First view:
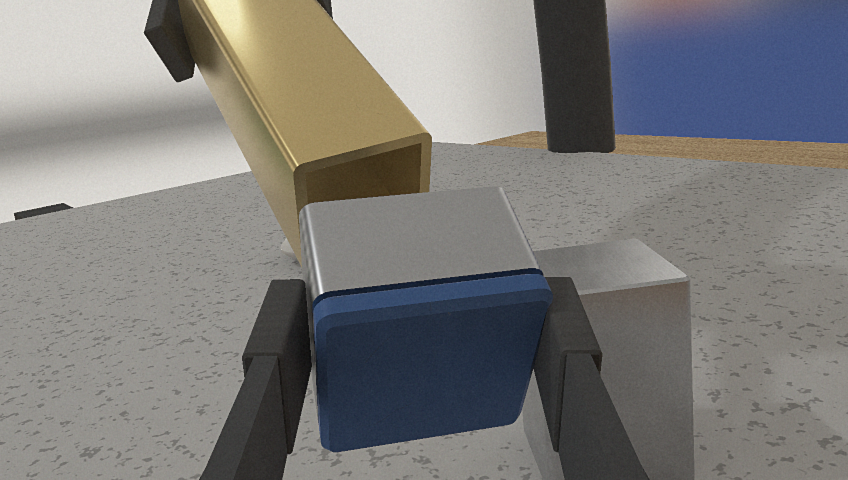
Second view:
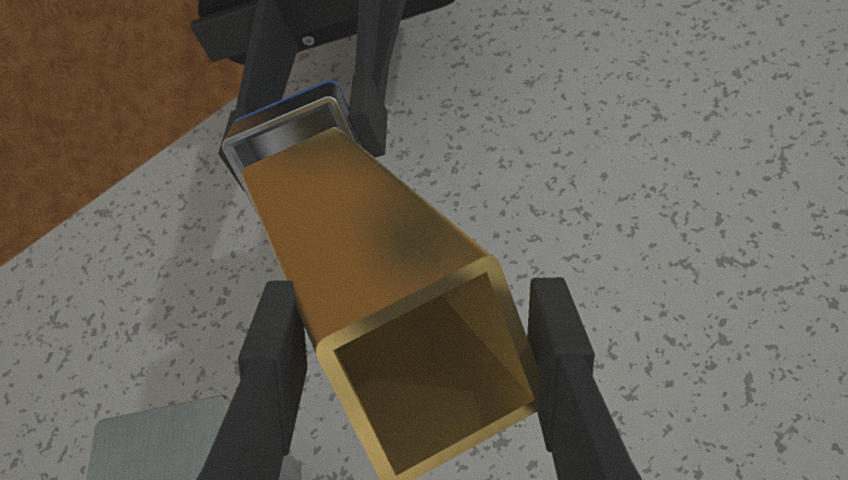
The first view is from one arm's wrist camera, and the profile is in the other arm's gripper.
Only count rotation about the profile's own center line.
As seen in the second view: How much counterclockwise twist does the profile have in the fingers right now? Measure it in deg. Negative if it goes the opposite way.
21
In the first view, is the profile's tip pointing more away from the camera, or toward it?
toward
